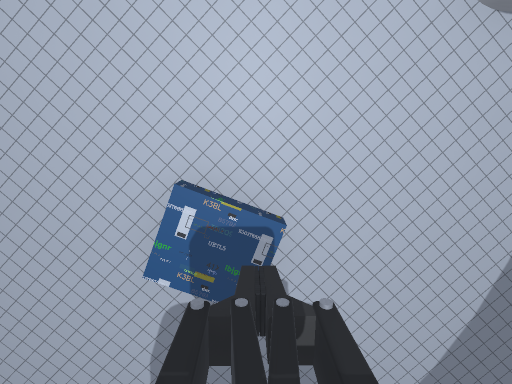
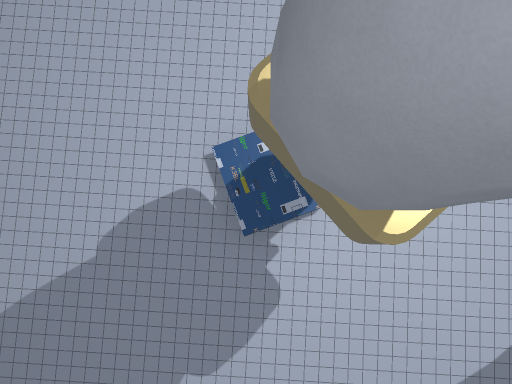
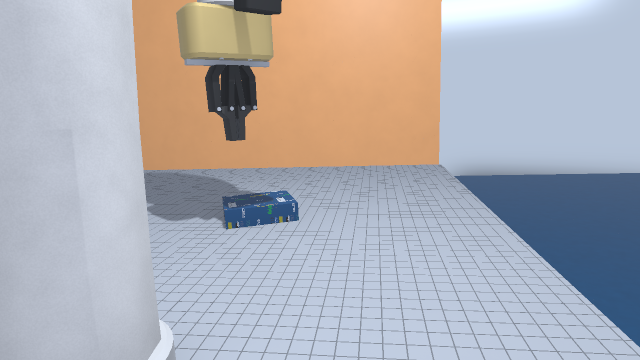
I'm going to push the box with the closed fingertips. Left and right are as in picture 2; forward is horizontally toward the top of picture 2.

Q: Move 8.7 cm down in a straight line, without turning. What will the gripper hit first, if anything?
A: The box
